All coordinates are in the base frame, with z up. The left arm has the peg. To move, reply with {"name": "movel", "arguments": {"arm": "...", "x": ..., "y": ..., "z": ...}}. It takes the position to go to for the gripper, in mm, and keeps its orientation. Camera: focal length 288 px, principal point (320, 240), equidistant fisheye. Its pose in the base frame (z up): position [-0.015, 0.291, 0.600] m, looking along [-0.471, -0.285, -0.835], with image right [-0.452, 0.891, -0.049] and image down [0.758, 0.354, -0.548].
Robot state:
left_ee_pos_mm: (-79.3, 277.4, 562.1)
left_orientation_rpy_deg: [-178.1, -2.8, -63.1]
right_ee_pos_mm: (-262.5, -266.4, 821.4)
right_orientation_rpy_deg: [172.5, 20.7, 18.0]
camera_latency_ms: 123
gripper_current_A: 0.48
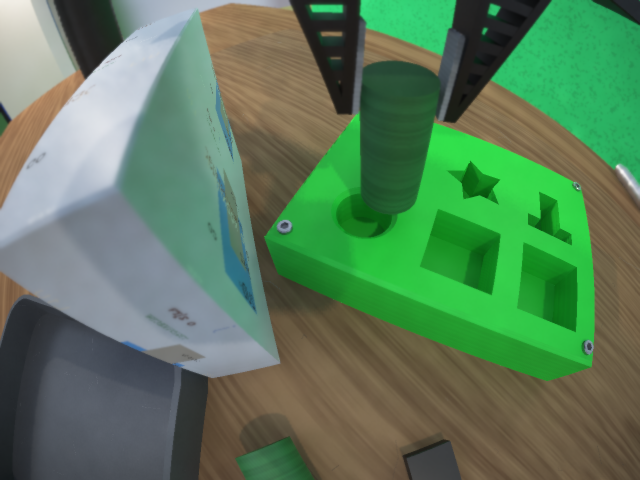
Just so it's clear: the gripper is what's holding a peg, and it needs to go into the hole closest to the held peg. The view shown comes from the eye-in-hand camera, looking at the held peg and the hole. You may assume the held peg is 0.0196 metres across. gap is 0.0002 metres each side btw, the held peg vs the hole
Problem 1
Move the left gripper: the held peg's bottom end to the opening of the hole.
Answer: {"name": "movel", "arguments": {"arm": "left", "x": -73.0, "y": 271.4, "z": 555.2}}
